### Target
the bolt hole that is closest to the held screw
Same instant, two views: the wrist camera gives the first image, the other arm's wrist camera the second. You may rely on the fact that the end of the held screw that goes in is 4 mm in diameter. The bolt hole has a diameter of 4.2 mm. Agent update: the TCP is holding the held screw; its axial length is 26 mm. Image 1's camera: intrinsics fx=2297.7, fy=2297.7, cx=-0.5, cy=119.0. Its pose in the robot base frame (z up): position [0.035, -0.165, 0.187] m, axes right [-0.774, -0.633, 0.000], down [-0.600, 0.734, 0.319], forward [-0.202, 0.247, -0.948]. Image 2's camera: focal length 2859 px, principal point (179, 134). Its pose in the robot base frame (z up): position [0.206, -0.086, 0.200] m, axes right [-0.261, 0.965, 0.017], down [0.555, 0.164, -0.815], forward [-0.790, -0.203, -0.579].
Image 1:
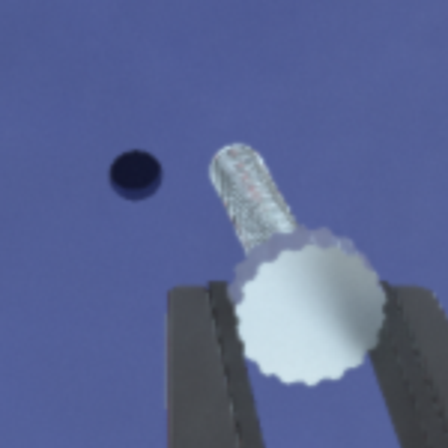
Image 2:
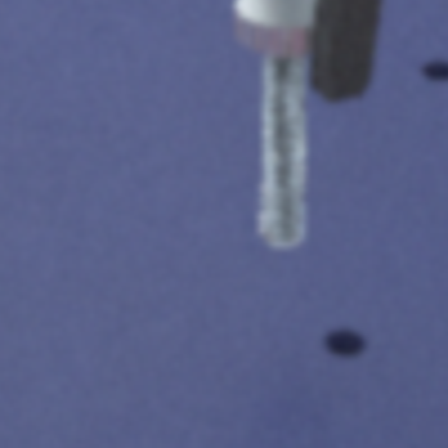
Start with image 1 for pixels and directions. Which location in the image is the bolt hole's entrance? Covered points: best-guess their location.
(135, 175)
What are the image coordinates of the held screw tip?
(235, 168)
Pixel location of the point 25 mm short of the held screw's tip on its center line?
(307, 307)
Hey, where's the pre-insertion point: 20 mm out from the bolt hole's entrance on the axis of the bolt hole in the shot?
(151, 274)
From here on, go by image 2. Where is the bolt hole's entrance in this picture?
(345, 343)
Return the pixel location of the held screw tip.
(282, 238)
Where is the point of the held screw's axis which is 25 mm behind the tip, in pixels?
(286, 15)
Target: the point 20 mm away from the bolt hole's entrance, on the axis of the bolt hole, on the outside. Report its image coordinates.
(355, 181)
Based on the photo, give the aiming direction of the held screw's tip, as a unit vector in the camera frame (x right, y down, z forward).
[0.01, 0.86, 0.51]
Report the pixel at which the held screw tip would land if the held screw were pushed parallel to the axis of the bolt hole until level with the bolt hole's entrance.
(279, 314)
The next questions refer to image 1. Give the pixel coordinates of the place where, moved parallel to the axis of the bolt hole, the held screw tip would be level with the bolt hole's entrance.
(223, 126)
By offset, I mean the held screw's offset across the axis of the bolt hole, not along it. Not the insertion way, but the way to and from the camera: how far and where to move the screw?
2 mm farther from the camera
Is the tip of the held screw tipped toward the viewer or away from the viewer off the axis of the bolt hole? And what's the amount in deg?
toward, 2°
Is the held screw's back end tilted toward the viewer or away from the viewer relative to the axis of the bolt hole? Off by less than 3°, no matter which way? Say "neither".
neither
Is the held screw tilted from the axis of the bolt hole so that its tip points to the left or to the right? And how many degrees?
left, 4°
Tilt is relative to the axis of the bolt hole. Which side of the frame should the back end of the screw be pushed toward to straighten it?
Left
